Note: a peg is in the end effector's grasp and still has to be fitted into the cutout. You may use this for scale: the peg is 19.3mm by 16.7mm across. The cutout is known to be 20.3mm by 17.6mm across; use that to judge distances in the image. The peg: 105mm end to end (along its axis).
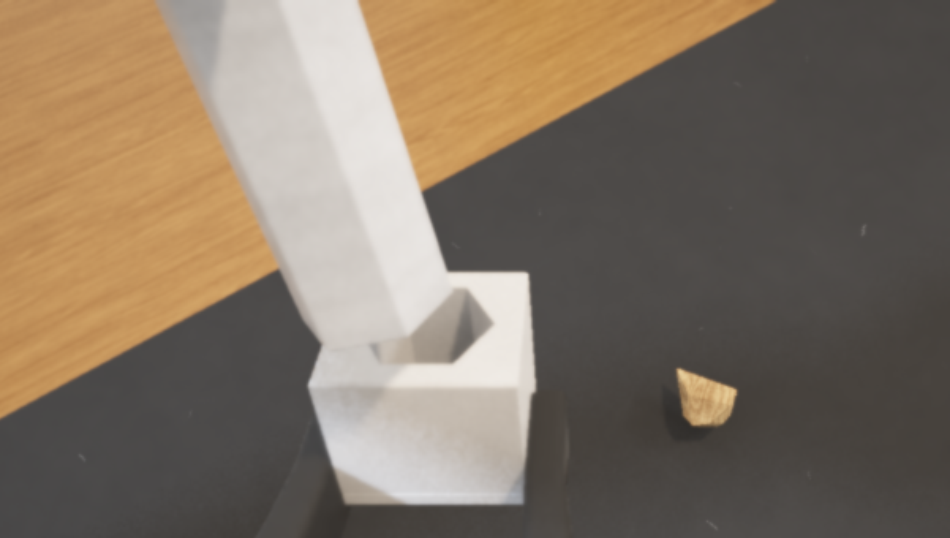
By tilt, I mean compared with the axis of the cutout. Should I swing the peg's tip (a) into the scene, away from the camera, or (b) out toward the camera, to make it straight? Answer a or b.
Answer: a
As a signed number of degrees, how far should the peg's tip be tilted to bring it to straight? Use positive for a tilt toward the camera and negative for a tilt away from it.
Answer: -8°
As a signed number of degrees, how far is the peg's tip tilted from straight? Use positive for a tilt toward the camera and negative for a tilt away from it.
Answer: +8°
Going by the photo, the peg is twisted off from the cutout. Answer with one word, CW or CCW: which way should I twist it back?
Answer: CW
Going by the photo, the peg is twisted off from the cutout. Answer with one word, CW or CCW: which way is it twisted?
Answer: CCW
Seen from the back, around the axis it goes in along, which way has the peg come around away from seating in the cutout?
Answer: Counterclockwise
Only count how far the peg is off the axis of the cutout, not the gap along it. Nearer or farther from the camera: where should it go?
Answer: farther
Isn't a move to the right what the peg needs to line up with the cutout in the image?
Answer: Yes
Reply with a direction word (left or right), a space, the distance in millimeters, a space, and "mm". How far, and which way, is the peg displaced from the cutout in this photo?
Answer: left 5.7 mm
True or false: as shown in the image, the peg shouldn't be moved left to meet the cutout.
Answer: True
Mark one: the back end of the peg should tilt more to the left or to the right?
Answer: right
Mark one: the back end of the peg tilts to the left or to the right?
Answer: left
